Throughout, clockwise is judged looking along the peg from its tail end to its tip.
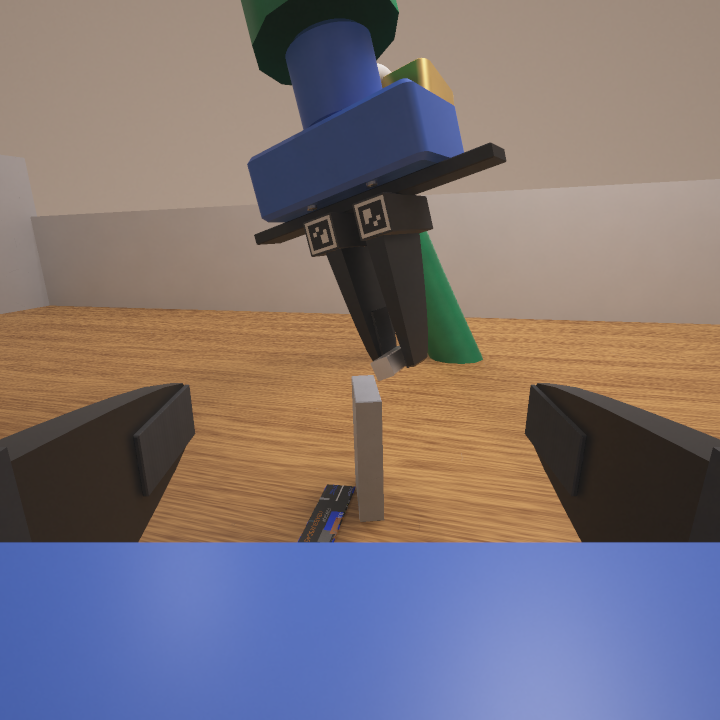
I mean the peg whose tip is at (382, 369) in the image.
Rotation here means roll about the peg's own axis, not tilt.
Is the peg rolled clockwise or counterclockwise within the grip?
clockwise
